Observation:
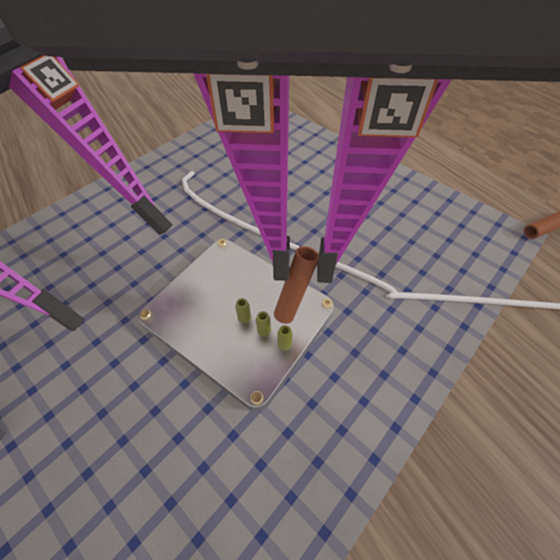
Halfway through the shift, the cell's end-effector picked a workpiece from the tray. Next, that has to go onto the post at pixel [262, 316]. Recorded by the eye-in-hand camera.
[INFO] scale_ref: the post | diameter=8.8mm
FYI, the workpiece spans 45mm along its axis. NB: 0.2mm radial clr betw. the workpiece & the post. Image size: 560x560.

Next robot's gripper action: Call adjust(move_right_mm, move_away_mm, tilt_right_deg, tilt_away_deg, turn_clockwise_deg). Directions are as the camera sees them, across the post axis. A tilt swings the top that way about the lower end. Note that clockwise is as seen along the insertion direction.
adjust(-11.7, 1.5, -15, -11, 0)
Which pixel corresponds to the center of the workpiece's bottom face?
(283, 315)
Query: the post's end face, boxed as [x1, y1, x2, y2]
[256, 311, 268, 321]
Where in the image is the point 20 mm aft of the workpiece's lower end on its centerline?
(293, 291)
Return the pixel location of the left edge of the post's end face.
(256, 316)
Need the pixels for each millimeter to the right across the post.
1.8
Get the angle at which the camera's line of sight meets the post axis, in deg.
29.3°
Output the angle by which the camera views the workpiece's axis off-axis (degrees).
43.0°
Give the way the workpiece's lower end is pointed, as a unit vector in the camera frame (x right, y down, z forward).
[-0.24, 0.71, 0.66]
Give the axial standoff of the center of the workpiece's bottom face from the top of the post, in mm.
2.2 mm
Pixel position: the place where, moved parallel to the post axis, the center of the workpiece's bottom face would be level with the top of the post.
(283, 317)
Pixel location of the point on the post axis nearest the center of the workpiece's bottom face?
(262, 314)
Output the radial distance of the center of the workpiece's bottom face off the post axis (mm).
11.8 mm
